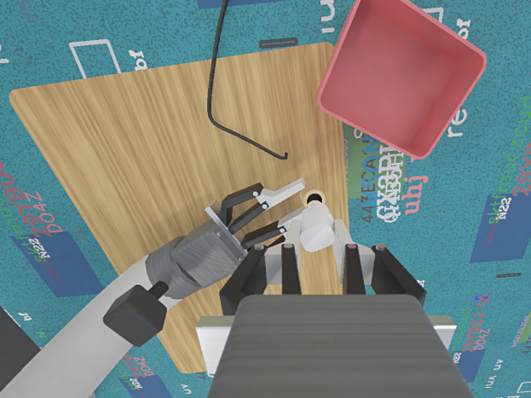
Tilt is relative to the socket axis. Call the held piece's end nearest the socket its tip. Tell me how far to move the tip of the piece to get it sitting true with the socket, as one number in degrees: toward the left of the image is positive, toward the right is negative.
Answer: 9°

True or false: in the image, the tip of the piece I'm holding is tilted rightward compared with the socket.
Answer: True

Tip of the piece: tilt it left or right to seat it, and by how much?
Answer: Left by 9°

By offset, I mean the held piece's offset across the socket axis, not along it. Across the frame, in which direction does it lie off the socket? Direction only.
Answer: left

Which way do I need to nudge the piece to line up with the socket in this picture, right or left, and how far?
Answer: Right, 2.5 mm

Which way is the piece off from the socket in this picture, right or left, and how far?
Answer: Left, 2.5 mm

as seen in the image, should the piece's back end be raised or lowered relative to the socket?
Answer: it should be raised.

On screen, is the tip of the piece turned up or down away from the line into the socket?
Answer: up

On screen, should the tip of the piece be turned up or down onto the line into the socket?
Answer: down
